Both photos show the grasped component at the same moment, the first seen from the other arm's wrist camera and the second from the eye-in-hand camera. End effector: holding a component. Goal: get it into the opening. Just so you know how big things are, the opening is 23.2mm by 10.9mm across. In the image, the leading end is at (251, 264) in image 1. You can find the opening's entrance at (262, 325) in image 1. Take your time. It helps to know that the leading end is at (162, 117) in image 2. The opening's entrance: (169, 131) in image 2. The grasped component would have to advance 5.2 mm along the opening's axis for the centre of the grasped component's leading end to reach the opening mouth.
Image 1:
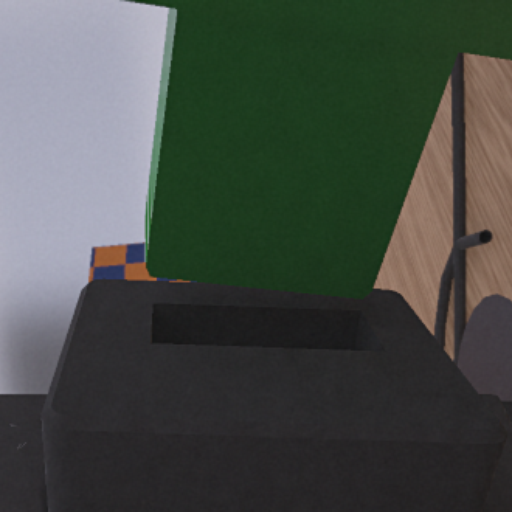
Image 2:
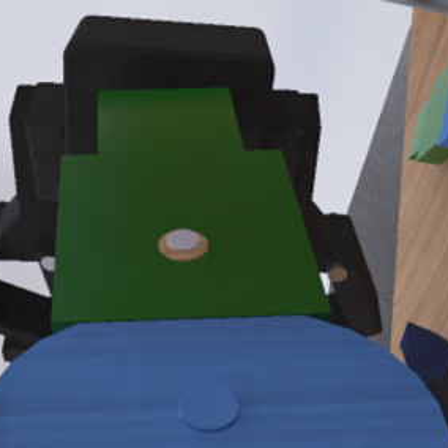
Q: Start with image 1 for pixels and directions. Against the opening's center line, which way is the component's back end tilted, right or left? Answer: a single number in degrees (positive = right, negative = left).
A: 7

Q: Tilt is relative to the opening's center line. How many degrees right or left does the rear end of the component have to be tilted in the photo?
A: 7° left.

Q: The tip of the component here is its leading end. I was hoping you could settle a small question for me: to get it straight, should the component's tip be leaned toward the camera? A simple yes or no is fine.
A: Yes

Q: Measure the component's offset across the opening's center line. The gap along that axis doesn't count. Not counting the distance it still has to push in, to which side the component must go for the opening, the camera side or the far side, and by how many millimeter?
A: To the camera side, 4 mm.

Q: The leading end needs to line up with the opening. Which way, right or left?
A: right

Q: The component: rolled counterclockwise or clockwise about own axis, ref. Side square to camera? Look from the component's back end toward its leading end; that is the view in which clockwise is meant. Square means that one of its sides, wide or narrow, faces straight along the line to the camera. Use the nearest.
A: counterclockwise

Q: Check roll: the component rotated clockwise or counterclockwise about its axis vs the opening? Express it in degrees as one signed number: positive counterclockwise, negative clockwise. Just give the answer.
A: 3

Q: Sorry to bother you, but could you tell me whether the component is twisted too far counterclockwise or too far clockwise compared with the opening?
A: Counterclockwise

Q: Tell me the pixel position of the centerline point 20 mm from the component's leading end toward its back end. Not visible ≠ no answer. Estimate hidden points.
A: (300, 54)

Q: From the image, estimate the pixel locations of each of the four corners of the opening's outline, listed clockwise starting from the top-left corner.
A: (153, 303), (361, 310), (385, 351), (150, 343)

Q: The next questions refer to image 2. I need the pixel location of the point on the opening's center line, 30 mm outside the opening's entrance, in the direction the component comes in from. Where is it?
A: (163, 193)

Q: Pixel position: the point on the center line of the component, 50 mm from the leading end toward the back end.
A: (183, 291)

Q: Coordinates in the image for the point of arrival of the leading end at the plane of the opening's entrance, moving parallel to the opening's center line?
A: (163, 108)

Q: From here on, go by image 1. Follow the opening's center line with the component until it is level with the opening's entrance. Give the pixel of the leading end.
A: (247, 311)

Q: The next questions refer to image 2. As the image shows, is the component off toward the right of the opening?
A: No

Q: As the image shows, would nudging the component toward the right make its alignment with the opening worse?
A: No
